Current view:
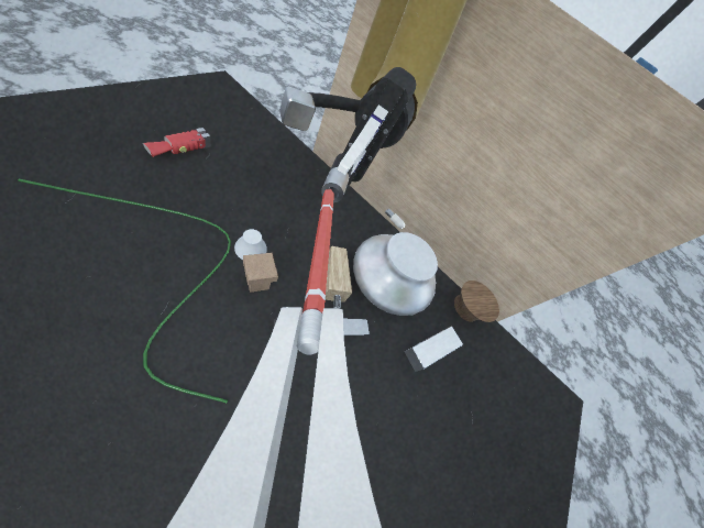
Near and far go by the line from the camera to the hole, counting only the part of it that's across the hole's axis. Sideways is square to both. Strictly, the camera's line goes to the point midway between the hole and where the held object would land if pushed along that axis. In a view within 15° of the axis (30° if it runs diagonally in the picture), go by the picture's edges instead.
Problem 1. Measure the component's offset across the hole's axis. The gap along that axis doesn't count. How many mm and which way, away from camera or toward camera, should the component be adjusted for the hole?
9.4 mm away from the camera.

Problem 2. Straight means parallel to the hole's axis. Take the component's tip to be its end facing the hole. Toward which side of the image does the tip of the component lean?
Left

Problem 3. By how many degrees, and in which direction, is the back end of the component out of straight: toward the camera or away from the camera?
15.2°, toward the camera

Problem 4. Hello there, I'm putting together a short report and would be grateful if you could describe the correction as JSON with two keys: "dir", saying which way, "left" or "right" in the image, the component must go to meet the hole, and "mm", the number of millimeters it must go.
{"dir": "right", "mm": 3.6}

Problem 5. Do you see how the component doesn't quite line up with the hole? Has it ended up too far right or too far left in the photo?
It's ended up too far left.

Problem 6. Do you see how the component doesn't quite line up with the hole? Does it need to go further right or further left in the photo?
It needs to go further right.
